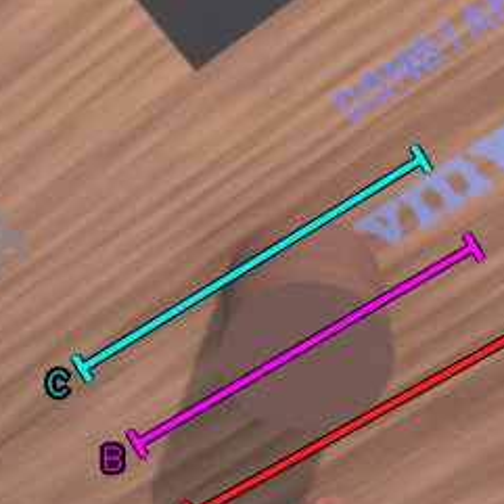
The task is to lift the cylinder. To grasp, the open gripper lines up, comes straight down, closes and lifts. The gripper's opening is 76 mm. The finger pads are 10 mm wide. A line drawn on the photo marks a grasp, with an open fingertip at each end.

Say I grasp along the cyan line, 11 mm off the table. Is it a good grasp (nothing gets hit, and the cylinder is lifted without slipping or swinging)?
No.
